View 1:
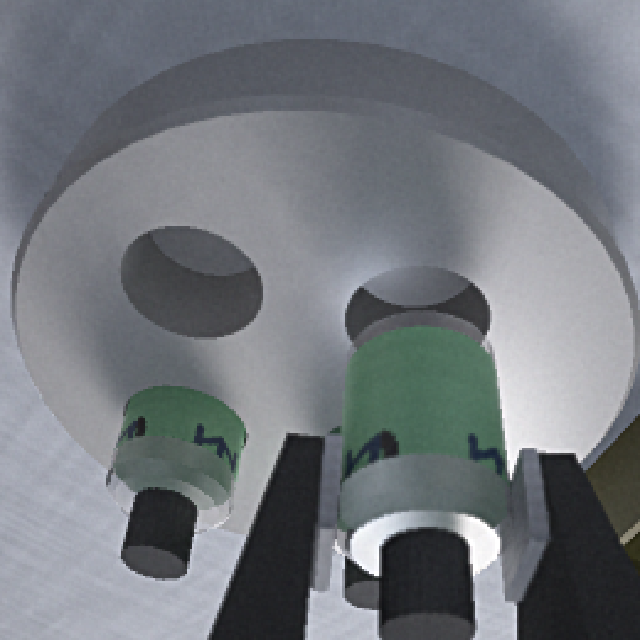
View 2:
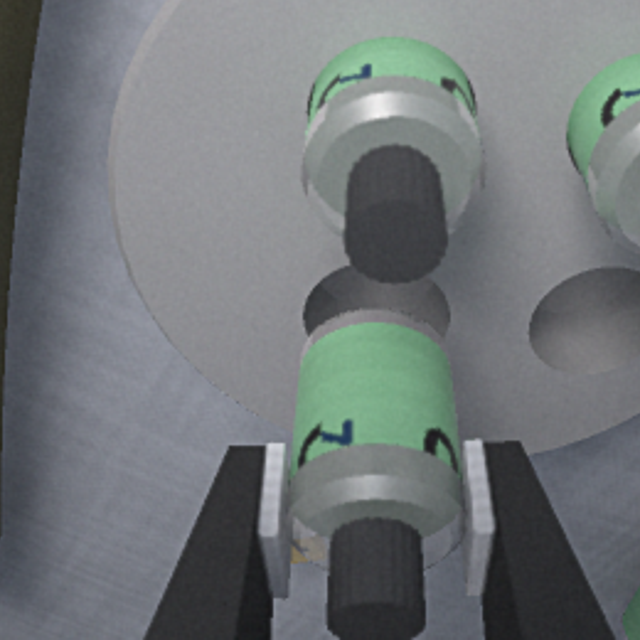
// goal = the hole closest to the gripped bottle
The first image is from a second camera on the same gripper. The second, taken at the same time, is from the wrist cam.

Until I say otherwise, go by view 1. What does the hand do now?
It's lined up and straight, so slide it straight in.
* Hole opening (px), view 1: (417, 321)
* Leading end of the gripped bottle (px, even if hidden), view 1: (420, 355)
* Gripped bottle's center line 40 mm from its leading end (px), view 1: (425, 584)
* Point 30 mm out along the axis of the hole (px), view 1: (422, 470)
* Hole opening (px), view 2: (376, 319)
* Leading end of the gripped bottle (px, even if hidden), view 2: (375, 355)
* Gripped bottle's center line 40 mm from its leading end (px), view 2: (376, 576)
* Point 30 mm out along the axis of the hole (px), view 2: (375, 462)
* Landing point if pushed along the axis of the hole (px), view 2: (375, 321)
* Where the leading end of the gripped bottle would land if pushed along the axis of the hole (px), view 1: (419, 319)
